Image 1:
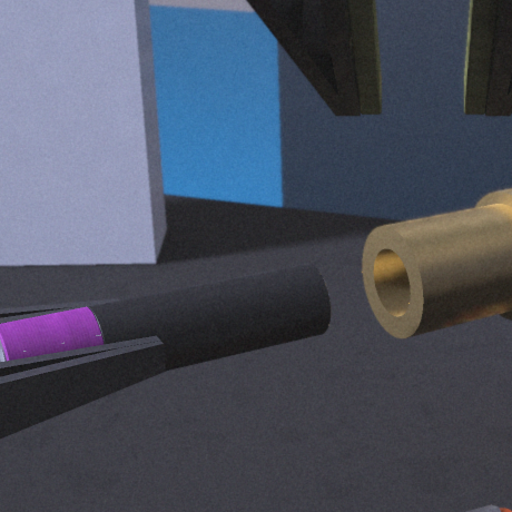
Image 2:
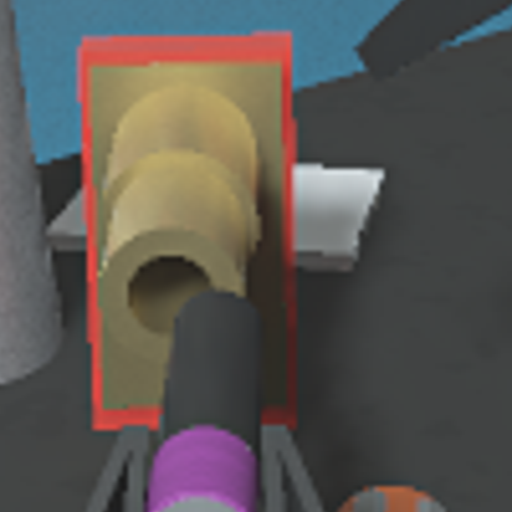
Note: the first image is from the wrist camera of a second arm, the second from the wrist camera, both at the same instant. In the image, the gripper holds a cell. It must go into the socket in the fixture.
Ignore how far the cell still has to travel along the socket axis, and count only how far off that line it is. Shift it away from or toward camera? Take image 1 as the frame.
Away
